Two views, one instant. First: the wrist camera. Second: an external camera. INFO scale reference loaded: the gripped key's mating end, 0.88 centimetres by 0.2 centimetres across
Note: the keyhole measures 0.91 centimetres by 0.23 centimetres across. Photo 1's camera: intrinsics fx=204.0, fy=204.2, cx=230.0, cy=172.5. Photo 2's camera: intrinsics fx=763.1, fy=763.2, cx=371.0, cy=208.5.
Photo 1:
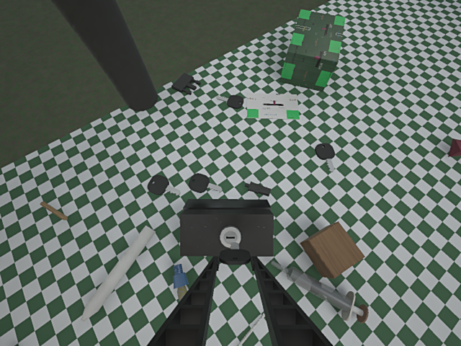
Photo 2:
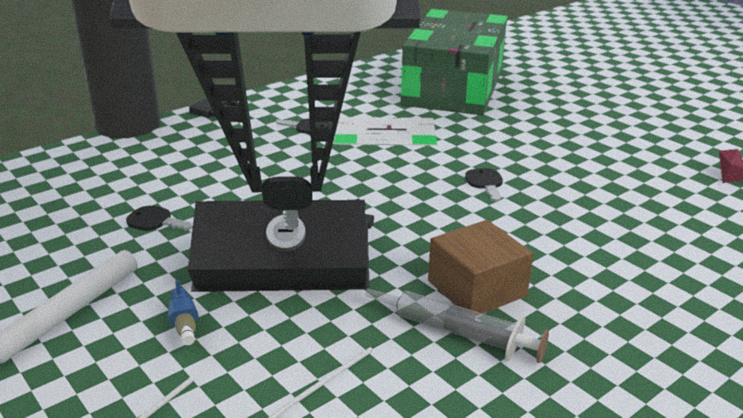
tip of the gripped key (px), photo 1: [234, 243]
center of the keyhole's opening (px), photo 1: [230, 237]
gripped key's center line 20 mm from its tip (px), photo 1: [234, 250]
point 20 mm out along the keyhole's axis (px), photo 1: [230, 245]
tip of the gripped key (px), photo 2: [291, 228]
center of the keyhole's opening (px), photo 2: [285, 230]
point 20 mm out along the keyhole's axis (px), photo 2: [283, 212]
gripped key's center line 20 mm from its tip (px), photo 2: [289, 208]
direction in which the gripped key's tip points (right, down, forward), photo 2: [-0.03, 0.57, 0.82]
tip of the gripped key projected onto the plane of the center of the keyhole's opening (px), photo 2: [292, 234]
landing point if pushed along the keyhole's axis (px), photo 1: [234, 240]
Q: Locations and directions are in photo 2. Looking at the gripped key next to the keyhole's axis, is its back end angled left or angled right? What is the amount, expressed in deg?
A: right, 1°
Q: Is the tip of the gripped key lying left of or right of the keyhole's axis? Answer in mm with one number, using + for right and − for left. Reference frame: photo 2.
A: 3
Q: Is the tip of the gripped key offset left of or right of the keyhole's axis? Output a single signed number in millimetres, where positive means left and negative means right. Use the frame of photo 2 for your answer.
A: -3
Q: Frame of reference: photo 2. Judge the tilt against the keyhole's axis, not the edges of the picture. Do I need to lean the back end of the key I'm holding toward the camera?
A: Yes.
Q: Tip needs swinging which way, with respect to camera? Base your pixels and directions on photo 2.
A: Away from the camera.
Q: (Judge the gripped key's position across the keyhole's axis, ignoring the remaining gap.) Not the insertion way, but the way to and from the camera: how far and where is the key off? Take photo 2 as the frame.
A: 3 mm too close to the camera
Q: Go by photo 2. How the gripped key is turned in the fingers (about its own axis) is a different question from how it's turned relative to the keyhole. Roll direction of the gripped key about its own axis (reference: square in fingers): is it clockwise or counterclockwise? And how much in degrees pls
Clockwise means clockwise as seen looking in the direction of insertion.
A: 0°
